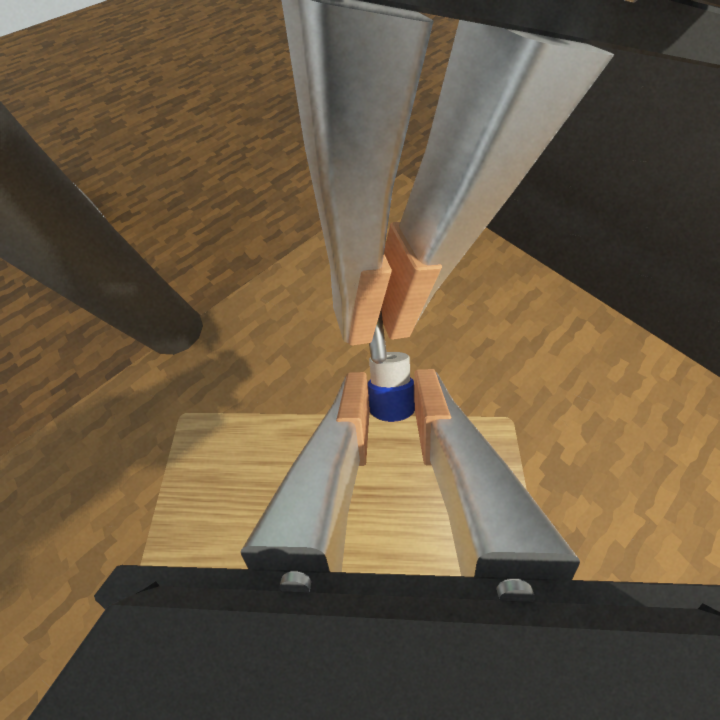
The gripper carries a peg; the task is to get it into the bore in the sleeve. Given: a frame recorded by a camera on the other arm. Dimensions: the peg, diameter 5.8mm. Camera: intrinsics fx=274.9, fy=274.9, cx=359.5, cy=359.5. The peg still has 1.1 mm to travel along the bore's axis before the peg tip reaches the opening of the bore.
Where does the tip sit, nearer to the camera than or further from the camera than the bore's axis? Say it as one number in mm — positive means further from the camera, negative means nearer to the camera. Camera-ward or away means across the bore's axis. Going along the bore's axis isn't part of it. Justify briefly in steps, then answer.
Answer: Tip at (379, 363), bore at (389, 356)
Gap along the axis ≈ 1.1 mm
Pushed straight in, it lands at (379, 366)
Its miss has a component of 9.0 px nearer to the camera
Scale that way ≈ 0.79 px/mm
Offset = 9.0 / 0.79 = 11.4 mm
Answer: -11.4
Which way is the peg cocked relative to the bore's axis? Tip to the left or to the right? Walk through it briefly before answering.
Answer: Tip at (379, 363)
10 mm back along its center line: (376, 335)
If it were straight, that would be at (377, 335)
The difference has a component of 1.8 px to the left
At about 2.9 px/mm, that's 1.8 / 2.9 = 0.6 mm
Its back end leans asin(0.6 / 10) = 3° that way, so its tip points to the right
Answer: Right
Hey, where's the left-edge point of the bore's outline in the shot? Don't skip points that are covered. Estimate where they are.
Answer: (381, 357)
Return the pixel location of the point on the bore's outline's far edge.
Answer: (388, 354)
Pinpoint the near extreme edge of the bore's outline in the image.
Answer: (389, 359)
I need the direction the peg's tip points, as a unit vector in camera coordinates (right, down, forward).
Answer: [0.14, 0.96, 0.24]
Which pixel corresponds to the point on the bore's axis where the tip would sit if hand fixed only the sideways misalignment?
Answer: (389, 354)
